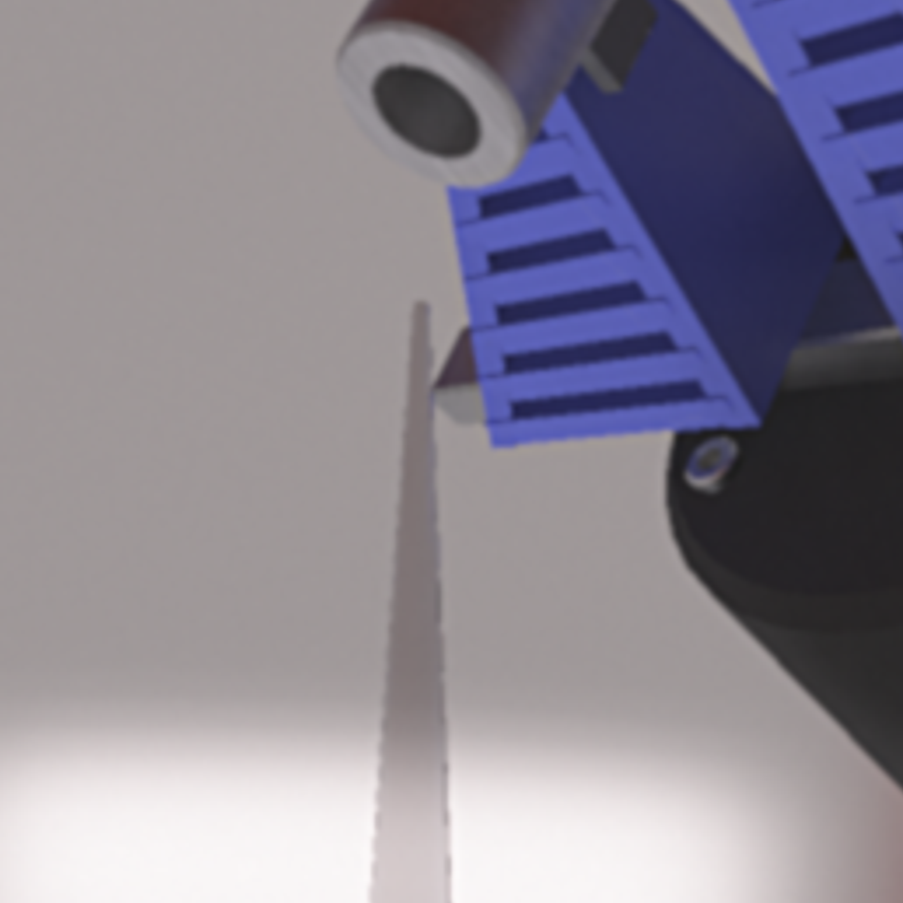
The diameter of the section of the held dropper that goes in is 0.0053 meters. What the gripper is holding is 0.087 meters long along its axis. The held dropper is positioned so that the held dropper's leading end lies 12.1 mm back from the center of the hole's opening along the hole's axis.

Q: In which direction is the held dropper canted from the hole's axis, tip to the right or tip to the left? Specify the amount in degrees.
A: 23 deg left

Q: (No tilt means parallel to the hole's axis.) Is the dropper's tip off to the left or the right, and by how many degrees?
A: The left, 23°

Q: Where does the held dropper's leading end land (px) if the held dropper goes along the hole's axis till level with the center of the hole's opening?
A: [507, 158]

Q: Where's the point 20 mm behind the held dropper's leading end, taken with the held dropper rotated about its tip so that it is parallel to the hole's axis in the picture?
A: [267, 570]

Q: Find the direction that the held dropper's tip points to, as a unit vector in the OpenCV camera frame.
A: [0.04, -0.93, 0.36]

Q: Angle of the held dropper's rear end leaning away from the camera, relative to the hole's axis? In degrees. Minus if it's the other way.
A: -11

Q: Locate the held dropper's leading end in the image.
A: [421, 306]

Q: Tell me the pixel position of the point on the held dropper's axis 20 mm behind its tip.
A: [416, 594]

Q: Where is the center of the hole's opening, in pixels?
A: [426, 112]

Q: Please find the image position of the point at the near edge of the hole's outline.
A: [445, 78]
